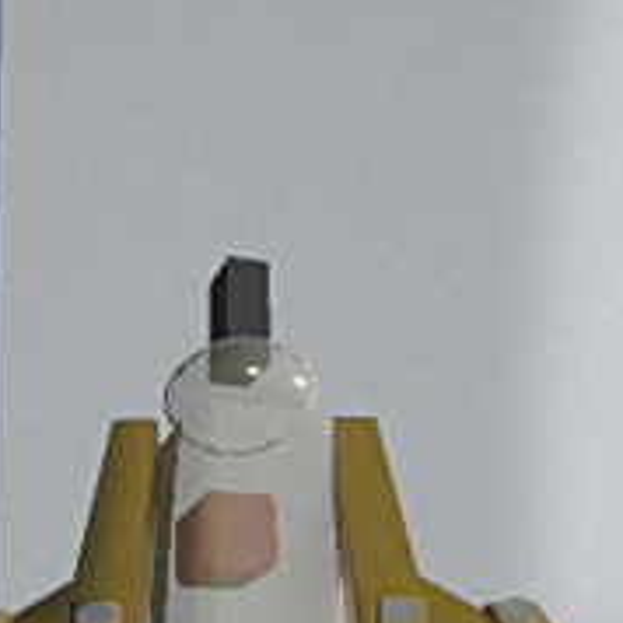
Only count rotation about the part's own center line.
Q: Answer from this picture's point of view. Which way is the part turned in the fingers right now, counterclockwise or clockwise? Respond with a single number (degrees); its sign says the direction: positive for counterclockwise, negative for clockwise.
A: -19
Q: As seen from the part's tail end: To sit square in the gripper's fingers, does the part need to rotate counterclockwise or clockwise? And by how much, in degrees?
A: 19° counterclockwise
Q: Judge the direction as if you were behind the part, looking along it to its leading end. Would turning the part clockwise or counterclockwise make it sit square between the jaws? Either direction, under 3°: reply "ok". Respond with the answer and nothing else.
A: counterclockwise
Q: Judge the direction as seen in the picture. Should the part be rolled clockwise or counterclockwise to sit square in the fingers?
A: counterclockwise
